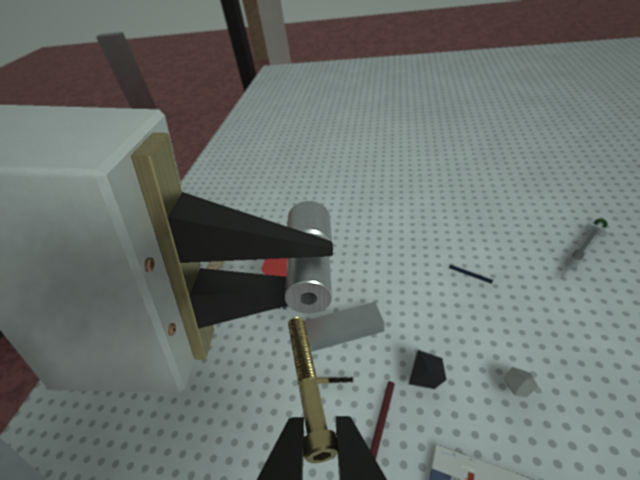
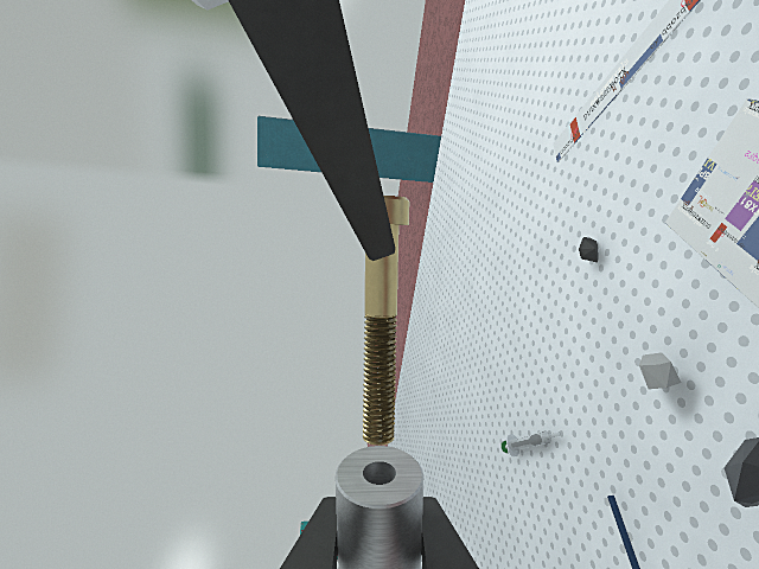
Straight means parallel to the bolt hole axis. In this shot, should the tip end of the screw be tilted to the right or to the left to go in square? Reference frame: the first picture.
It should be tilted to the right.
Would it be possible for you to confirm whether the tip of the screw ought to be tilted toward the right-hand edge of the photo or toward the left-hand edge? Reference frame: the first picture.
It ought to be tilted toward the right-hand edge.
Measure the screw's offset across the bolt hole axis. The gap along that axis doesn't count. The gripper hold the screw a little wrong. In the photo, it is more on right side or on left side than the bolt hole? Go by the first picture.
Left side
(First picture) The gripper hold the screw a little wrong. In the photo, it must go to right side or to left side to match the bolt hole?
Right side
